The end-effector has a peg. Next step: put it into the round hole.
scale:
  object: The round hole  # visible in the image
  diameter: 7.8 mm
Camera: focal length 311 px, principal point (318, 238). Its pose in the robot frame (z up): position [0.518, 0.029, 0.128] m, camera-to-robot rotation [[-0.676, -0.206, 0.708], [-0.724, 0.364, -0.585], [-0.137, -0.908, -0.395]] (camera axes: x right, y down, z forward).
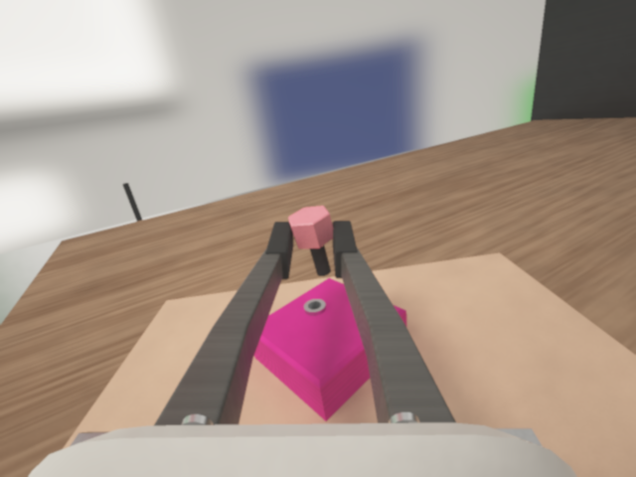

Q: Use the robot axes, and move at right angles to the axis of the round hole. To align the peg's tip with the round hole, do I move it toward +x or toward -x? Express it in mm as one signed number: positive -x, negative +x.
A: -11.0
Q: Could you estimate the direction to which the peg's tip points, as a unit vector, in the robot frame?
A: [0.01, -0.13, -0.99]
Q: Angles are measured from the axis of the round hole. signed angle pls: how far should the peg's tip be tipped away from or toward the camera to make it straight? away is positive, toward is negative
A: -5°
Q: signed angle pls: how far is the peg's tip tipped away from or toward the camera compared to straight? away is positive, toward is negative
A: +5°
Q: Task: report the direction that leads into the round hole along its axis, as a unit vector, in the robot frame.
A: [0.00, 0.00, -1.00]
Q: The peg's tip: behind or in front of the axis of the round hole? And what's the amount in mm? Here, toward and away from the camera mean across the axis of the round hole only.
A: 7.8 mm in front
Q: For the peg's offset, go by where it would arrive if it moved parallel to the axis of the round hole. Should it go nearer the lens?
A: No
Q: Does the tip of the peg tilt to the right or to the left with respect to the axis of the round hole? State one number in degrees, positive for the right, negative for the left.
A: 6
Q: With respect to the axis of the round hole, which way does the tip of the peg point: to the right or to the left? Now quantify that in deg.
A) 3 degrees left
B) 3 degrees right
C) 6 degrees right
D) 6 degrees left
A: C
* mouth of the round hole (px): (314, 305)
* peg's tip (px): (323, 271)
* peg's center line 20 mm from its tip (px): (314, 238)
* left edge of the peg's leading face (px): (316, 273)
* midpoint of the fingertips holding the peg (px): (312, 233)
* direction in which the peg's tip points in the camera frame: [0.23, 0.85, 0.47]
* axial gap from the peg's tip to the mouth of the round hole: 24.8 mm
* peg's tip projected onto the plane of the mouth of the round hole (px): (329, 311)
